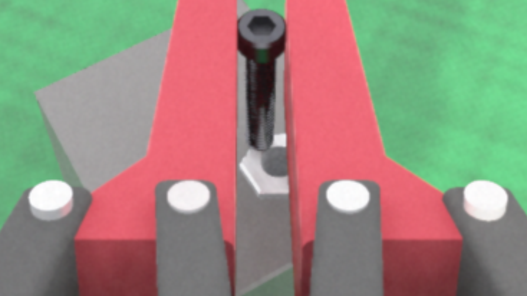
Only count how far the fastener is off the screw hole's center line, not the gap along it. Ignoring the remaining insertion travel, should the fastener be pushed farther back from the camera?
No.
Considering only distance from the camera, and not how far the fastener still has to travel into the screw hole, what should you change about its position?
Move it closer to the camera
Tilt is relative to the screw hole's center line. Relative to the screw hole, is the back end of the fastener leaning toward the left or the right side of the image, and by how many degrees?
Toward the right side, 4 degrees
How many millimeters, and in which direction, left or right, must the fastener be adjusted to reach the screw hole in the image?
2.9 mm, right
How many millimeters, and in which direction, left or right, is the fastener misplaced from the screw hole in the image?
2.9 mm, left
